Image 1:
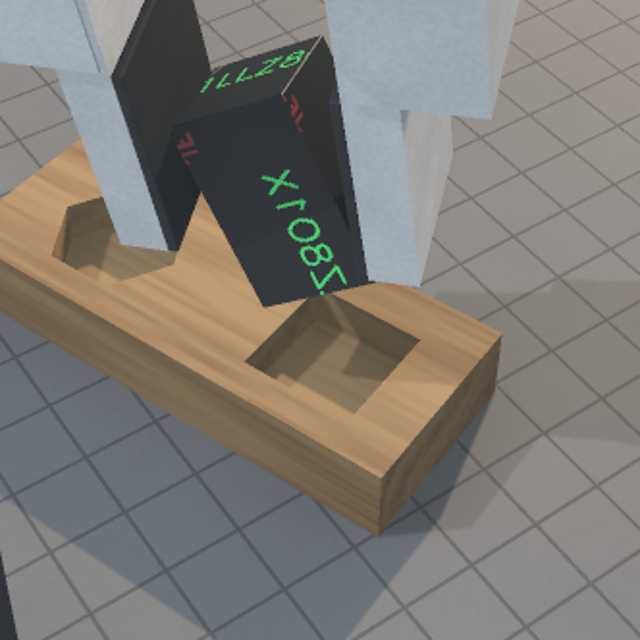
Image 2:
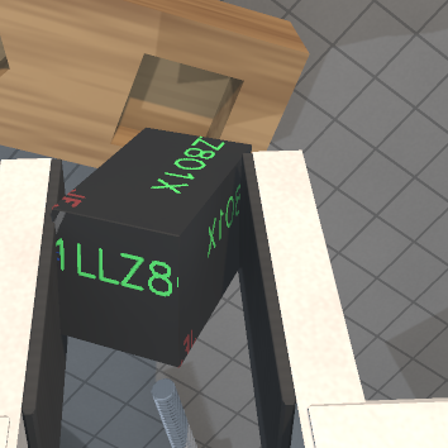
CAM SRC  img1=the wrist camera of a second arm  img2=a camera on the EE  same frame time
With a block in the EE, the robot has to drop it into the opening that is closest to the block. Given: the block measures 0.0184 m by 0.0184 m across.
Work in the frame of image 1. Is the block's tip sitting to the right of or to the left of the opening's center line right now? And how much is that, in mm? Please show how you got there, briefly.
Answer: Tip at (336, 260), opening at (333, 350)
Gap along the axis ≈ 22.0 mm
Pushed straight in, it lands at (335, 358)
Its miss has a component of 2.6 px to the right
Scale that way ≈ 6.34 px/mm
Offset = 2.6 / 6.34 = 0.4 mm
Final answer: right, 0.4 mm
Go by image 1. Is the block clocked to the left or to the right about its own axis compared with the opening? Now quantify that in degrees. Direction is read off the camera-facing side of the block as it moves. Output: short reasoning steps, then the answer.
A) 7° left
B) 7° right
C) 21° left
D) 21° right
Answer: Across its tip, its midline runs from (283, 272) to (392, 247)
Matched to the opening, that would run from (293, 259) to (382, 261)
So it's rolled about 21° to the right
Final answer: D
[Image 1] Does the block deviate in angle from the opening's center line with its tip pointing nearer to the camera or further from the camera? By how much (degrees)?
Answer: nearer, 18°
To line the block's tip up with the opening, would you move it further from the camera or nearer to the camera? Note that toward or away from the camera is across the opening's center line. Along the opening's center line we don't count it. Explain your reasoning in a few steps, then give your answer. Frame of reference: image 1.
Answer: Image 1: tip at (336, 260), opening at (333, 350)
Image 2: tip at (197, 188), opening at (176, 112)
Let g be the gap along the axis, d the offset away from image 1's camera, and s the offset to the right in image 1
s ≈ 0.4 mm
In image 1 it looks 13.2 mm out along the axis: 0.66 g + 0.75 d = 13.2
In image 2 it looks 12.7 mm out along the axis: 0.52 g - 0.85 d - 0.06 s = 12.7
Solving: g = 21.8 mm, d = -1.6 mm
Final answer: further
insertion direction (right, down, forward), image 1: [-0.02, 0.74, 0.67]
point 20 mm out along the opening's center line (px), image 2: (190, 174)
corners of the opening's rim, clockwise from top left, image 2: (144, 53), (244, 80), (207, 167), (110, 143)
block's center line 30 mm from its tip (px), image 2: (117, 283)
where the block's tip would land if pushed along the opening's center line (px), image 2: (181, 118)
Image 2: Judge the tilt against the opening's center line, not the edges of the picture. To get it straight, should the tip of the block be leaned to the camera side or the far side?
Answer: Lean it 16° to the camera side.
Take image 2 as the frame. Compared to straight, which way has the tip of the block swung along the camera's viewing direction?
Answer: Away from the camera
